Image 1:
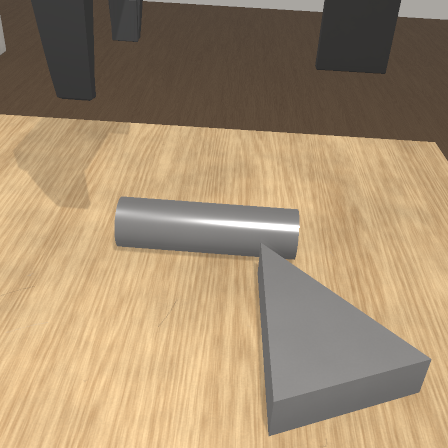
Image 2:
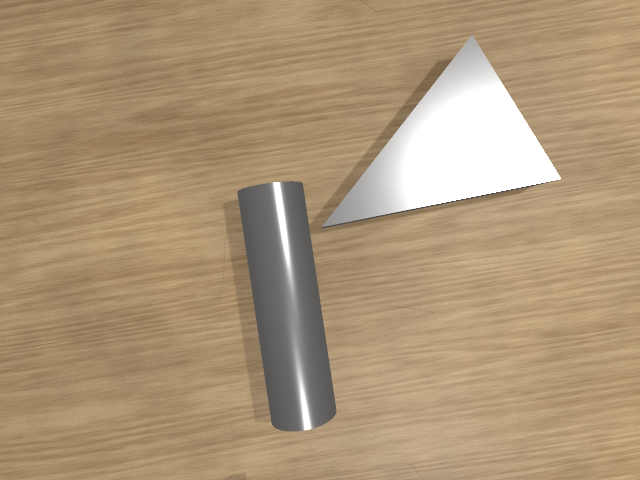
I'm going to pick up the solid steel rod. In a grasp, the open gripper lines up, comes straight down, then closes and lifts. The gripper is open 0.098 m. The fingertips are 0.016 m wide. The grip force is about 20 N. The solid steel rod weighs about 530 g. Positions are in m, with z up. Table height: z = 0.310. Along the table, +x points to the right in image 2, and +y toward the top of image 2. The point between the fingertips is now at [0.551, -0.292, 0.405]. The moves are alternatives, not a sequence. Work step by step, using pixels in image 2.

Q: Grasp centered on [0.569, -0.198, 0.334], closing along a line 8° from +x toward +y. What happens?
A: Open fingertips: [156, 255] and [388, 223]
Their height above the table: 0.024 m
Way in: clear.
The fingers overlap it by 0.005 m from their tips.
They meet a corner or a slope.
That's too steep for friction to hold.
Answer: It slips out of the fingers as they lift.

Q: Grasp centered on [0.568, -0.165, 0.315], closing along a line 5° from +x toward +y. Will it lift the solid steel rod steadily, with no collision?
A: Open fingertips: [171, 177] and [379, 159]
Their height above the table: 0.005 m
Way in: a finger hits the triangular solid steel block at [385, 145].
Answer: No
